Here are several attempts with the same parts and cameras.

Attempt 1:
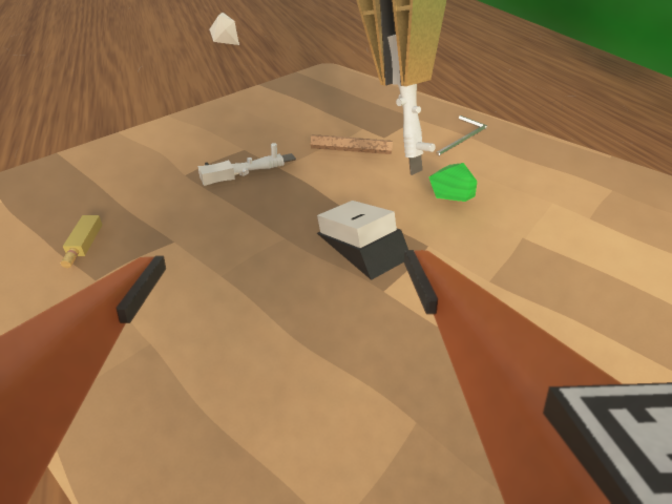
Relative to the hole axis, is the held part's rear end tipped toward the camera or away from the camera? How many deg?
toward, 2°
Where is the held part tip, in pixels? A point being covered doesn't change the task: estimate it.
(415,172)
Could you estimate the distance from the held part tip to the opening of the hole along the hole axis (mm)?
19.1 mm

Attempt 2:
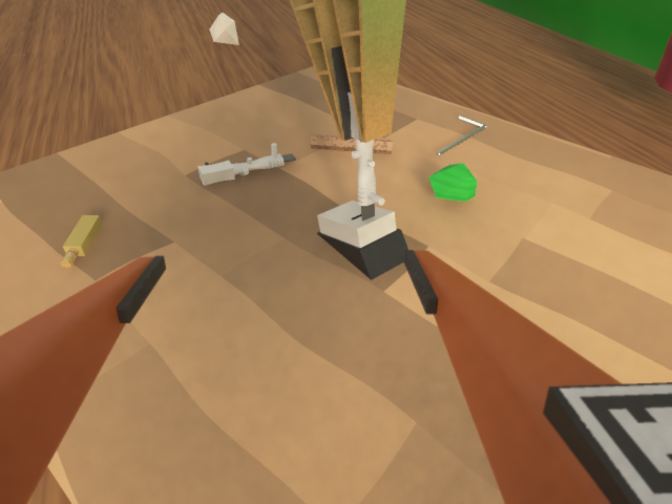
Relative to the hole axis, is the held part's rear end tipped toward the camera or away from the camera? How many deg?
toward, 8°
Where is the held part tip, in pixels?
(367,218)
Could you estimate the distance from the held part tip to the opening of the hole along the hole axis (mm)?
0.3 mm

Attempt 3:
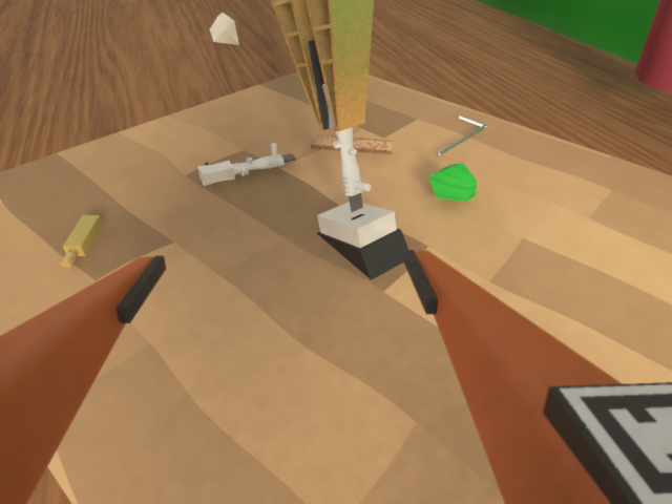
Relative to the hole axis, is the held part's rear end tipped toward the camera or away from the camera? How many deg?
0°
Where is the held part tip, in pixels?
(356,209)
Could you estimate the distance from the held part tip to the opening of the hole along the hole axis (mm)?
4.0 mm

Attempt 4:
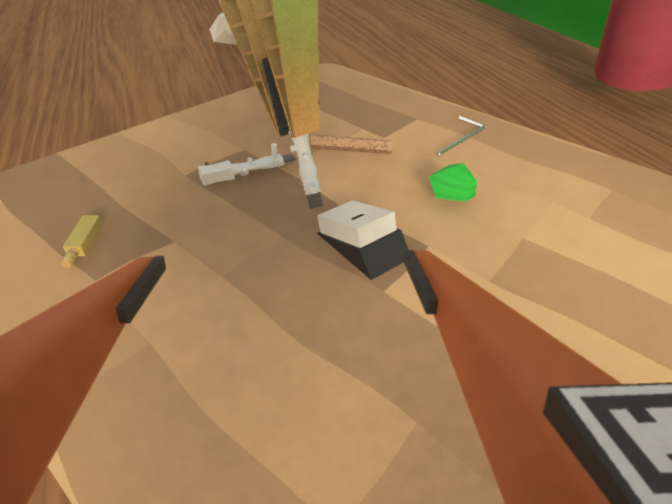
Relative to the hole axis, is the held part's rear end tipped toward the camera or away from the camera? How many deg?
0°
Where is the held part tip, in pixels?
(316,207)
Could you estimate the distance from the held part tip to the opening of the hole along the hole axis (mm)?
0.3 mm

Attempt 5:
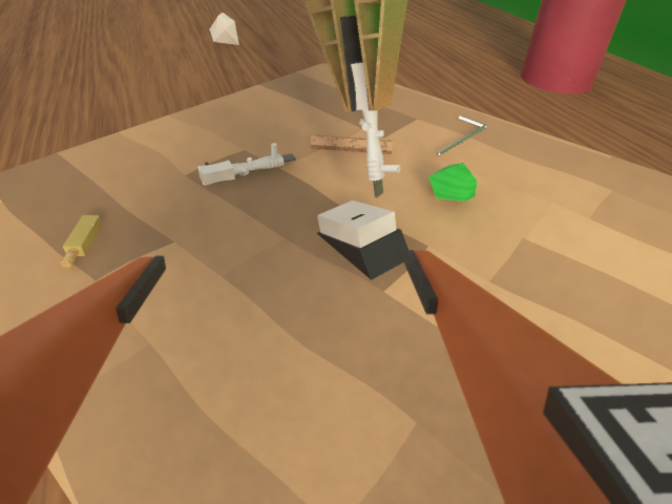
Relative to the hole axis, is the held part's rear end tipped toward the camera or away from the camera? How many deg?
away, 1°
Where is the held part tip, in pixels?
(378,195)
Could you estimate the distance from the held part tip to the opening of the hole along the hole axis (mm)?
10.6 mm

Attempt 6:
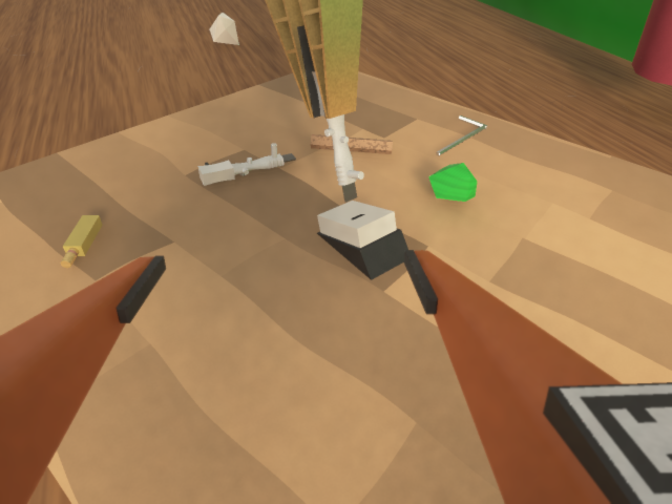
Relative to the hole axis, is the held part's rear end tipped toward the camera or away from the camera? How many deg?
away, 2°
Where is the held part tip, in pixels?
(350,199)
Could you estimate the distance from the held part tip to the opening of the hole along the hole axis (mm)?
10.3 mm

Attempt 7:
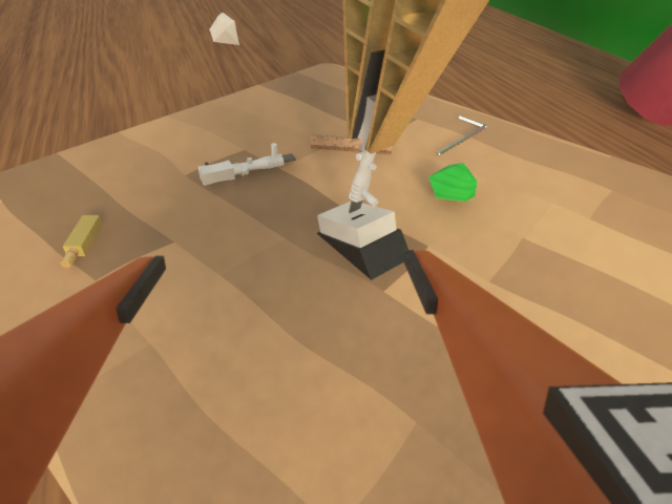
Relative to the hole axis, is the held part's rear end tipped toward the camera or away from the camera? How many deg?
toward, 22°
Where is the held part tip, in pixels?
(353,210)
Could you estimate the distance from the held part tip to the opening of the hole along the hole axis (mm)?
3.5 mm

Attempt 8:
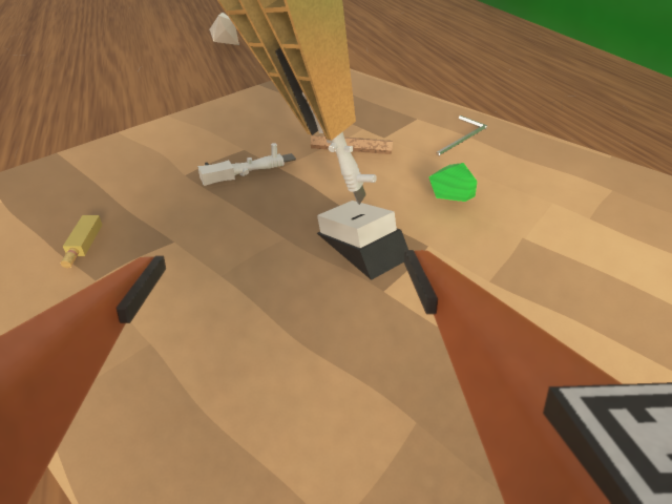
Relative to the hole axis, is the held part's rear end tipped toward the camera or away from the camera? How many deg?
toward, 17°
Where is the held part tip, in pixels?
(361,199)
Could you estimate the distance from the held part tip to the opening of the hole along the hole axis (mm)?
9.6 mm
